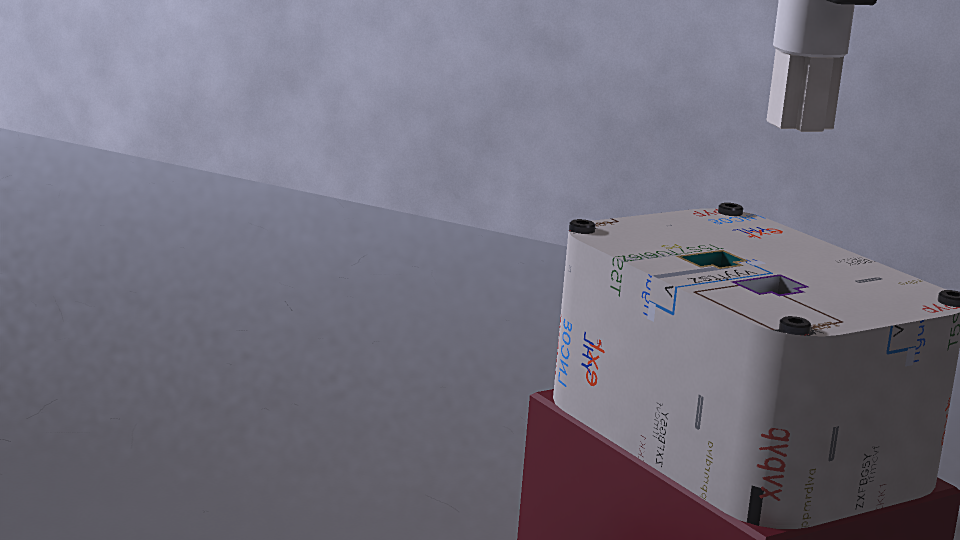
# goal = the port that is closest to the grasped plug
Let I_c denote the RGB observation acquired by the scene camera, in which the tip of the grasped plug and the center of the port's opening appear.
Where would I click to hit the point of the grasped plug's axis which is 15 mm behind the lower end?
[809, 51]

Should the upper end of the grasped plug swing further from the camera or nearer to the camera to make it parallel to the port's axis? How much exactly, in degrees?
0 deg

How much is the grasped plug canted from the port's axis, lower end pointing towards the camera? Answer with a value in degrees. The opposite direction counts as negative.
0

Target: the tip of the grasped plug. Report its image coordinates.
[799, 125]

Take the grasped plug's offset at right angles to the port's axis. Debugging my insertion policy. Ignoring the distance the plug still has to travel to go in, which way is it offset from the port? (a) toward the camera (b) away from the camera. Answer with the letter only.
b

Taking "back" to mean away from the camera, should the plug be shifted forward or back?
forward

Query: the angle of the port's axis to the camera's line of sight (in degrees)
73

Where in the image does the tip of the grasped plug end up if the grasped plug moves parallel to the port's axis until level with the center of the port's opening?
[778, 281]

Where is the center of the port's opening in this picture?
[770, 284]

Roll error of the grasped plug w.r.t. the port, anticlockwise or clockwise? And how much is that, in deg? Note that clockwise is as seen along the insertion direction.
18 deg clockwise

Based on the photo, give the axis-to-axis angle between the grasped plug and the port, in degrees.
0
